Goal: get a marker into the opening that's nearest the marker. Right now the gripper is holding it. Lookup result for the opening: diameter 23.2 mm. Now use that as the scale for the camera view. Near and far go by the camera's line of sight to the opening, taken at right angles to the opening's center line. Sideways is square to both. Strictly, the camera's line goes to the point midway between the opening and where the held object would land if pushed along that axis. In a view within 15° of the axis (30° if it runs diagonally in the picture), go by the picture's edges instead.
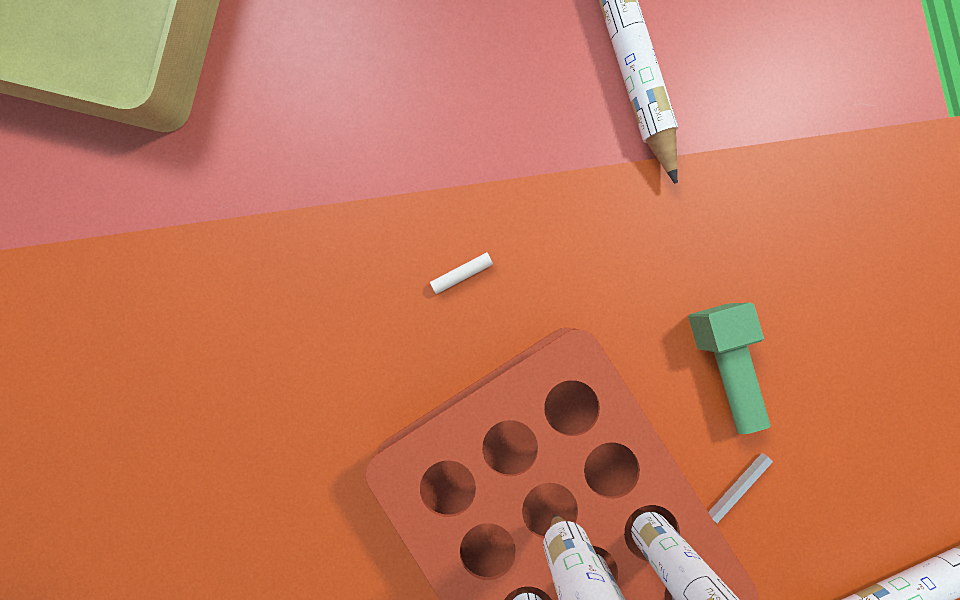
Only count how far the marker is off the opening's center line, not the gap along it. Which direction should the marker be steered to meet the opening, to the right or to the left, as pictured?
It should be steered to the left.

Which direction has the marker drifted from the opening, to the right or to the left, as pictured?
It has drifted to the right.

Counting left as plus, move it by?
1.1 mm
